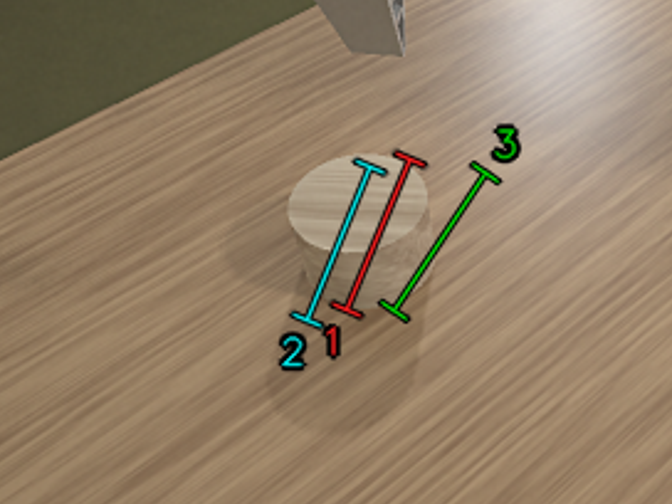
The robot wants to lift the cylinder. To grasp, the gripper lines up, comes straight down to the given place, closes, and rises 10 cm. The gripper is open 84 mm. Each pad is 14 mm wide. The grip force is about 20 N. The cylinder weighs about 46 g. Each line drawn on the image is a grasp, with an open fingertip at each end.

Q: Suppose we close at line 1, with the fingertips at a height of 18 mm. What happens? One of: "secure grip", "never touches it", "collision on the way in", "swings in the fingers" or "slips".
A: secure grip
